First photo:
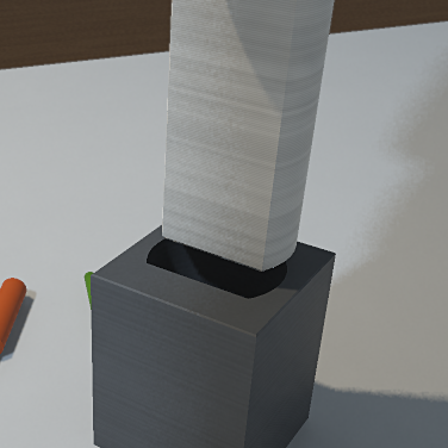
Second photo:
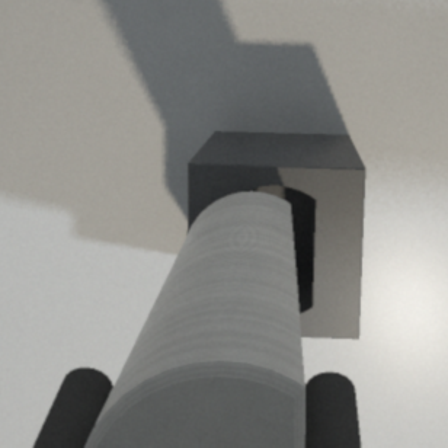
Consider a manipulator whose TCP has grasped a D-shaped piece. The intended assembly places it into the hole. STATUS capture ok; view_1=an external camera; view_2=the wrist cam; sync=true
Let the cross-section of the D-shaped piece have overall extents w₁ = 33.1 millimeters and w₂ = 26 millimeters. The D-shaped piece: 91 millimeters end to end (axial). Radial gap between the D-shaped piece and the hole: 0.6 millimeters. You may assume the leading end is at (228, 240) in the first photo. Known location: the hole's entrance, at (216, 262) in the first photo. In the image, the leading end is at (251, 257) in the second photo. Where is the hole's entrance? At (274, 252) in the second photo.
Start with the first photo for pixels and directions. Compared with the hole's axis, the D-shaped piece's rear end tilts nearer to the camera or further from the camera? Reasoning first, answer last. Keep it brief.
If it were straight, the D-shaped piece would be seen about 61° from end-on
It's seen about 59° from end-on
Its rear end leans 61 - 59 = 2° nearer to the camera, so its leading end points further from the camera
Final answer: nearer
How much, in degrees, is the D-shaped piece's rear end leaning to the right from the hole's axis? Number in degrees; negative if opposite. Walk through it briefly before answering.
Leading end at (228, 240)
50 mm back along its center line: (248, 39)
If it were straight, that would be at (245, 36)
The difference has a component of 2.3 px to the right
At about 4.71 px/mm, that's 2.3 / 4.71 = 0.5 mm
Its rear end leans asin(0.5 / 50) = 1° that way, so its leading end points to the left
Final answer: 1
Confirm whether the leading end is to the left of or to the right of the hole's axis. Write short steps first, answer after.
Leading end at (228, 240), hole at (216, 262)
Gap along the axis ≈ 3.9 mm
Pushed straight in, it lands at (227, 253)
Its miss has a component of 10.0 px to the right
Scale that way ≈ 4.06 px/mm
Offset = 10.0 / 4.06 = 2.5 mm
Final answer: right
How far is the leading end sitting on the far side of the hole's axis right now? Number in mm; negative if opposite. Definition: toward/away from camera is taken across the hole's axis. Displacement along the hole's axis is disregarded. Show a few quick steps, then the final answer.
The first photo: leading end at (228, 240), hole at (216, 262)
The second photo: leading end at (251, 257), hole at (274, 252)
Let g be the gap along the axis, d the offset away from the first photo's camera, and s the offset to the right in the first photo
s ≈ 2.5 mm
In the first photo it looks 5.8 mm out along the axis: 0.86 g + 0.5 d = 5.8
In the second photo it looks -5.5 mm across the axis (right is positive): -0.85 d - 0.52 s = -5.5
Solving: g = 3.9 mm, d = 4.9 mm
Final answer: 4.9
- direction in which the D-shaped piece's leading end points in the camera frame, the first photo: [-0.01, 0.82, 0.57]
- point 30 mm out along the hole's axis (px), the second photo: (269, 299)
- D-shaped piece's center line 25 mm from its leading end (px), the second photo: (246, 293)
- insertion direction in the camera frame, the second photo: [0.03, -0.10, 0.99]
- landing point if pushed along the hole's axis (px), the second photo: (252, 251)
